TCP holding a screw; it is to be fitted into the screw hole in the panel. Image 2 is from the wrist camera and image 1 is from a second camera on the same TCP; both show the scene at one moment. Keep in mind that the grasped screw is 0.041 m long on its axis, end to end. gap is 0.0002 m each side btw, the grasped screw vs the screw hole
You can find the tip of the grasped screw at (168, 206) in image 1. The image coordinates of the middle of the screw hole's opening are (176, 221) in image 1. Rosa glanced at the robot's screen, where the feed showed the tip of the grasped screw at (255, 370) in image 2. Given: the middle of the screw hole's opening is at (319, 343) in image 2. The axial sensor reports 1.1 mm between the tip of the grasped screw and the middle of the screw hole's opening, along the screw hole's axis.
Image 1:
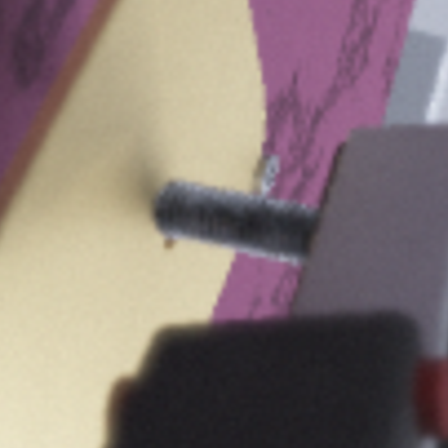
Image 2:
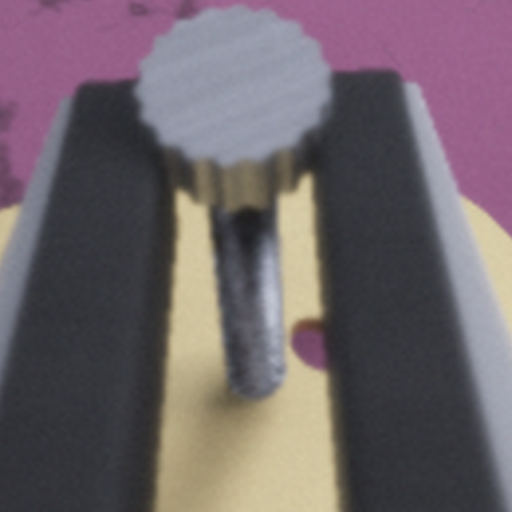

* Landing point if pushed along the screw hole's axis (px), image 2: (252, 378)
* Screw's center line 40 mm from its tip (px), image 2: (233, 91)
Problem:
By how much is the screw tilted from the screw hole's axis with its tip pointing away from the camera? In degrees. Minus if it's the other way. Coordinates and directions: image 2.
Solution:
17
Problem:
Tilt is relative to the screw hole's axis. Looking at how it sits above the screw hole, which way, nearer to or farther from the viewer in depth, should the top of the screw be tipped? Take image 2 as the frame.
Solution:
Away from the viewer
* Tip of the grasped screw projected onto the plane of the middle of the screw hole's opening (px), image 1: (158, 204)
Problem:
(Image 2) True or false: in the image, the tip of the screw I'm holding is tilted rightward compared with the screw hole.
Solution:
True
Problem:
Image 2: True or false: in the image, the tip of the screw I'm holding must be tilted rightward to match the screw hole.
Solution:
False
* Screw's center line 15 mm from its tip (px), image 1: (293, 232)
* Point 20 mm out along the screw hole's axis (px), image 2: (373, 188)
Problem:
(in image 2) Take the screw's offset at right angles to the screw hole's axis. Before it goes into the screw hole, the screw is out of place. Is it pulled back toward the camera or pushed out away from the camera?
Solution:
Pulled back
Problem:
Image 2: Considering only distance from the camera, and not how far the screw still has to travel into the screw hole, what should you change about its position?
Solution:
Move it farther from the camera
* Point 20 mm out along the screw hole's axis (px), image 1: (354, 267)
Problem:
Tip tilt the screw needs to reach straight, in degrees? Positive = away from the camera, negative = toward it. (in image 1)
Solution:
-20°
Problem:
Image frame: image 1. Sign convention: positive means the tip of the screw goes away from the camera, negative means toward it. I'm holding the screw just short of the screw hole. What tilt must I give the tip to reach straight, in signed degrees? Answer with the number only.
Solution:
-20
